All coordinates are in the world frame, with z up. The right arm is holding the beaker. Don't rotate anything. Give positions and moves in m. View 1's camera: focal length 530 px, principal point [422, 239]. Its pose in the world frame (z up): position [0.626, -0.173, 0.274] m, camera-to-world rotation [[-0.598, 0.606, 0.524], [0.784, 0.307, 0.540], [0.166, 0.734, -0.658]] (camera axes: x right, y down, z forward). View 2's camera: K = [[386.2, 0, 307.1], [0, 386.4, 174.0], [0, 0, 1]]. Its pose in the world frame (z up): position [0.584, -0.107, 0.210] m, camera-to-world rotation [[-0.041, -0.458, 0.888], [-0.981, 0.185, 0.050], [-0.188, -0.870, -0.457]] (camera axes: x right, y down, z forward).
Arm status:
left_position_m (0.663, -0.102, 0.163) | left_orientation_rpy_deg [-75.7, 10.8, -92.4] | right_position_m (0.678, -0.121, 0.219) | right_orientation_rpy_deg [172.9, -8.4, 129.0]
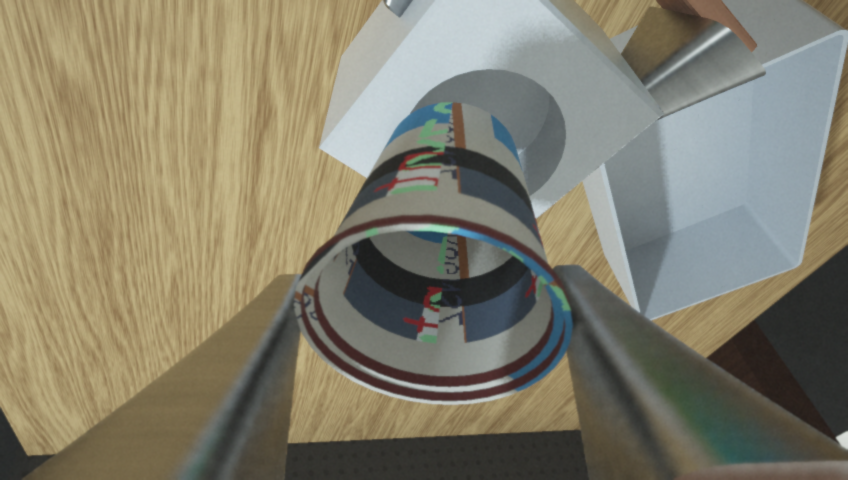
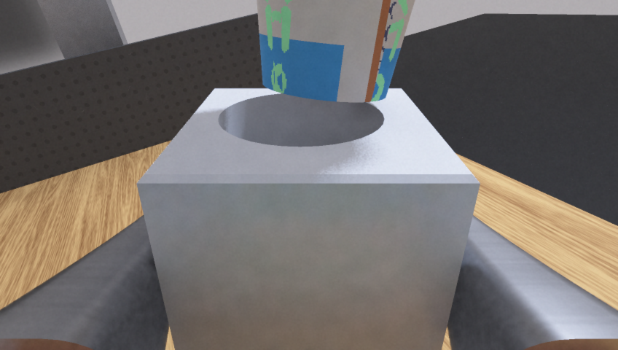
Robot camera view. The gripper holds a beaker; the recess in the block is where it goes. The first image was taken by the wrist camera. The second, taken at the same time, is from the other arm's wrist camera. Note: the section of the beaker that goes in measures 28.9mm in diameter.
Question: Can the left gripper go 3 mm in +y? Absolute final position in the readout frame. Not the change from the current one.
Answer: (0.663, -0.099, 0.163)
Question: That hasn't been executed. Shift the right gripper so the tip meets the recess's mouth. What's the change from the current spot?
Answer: (-0.005, 0.006, -0.004)
